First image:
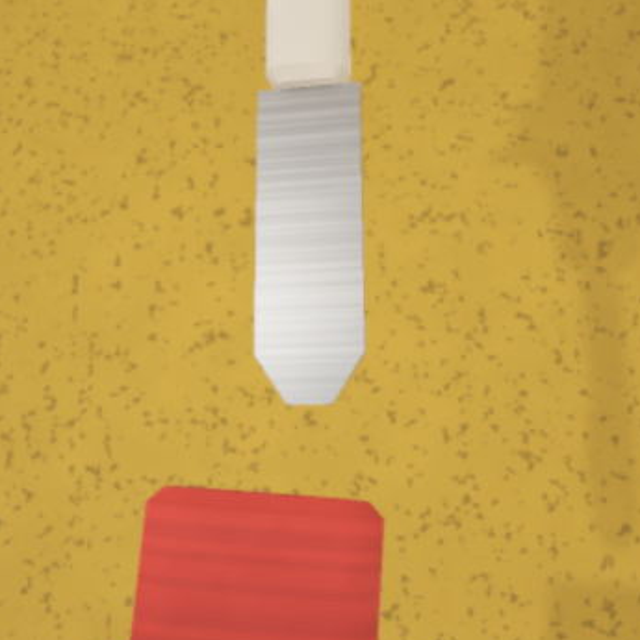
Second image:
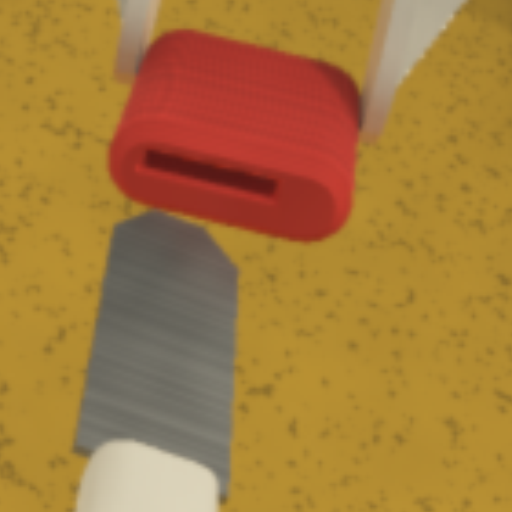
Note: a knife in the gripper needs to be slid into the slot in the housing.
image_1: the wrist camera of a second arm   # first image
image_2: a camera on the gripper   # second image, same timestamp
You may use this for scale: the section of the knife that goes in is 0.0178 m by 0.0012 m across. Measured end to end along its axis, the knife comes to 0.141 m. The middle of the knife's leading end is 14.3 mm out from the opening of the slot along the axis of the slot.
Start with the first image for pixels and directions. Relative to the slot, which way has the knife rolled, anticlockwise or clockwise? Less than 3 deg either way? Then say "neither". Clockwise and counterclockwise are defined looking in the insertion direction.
clockwise
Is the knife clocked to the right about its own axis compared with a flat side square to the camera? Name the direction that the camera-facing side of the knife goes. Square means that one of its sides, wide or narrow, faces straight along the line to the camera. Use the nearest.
no
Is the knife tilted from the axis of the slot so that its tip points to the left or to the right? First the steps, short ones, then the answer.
Tip at (309, 404)
50 mm back along its center line: (308, 110)
If it were straight, that would be at (332, 111)
The difference has a component of 23.3 px to the left
At about 5.85 px/mm, that's 23.3 / 5.85 = 4.0 mm
Its rear end leans asin(4.0 / 50) = 5° that way, so its tip points to the right
Answer: right
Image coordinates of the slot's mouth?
(286, 495)
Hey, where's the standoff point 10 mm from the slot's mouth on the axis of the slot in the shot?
(291, 430)
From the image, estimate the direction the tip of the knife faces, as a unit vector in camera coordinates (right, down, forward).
[0.00, 0.98, -0.21]
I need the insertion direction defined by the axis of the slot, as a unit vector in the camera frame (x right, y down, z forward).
[-0.08, 0.98, -0.21]
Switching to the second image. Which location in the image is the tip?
(179, 220)
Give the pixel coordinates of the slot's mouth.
(209, 176)
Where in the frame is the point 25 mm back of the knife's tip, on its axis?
(167, 322)
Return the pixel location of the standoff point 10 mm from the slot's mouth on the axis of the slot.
(201, 209)
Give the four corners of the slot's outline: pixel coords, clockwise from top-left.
(146, 151), (276, 183), (272, 200), (142, 168)
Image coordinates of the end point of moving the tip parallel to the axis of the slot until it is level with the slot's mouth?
(192, 172)
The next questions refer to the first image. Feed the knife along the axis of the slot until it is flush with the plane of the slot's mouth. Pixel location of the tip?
(302, 496)
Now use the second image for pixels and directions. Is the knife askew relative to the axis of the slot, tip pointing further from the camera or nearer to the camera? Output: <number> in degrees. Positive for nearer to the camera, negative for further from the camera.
0
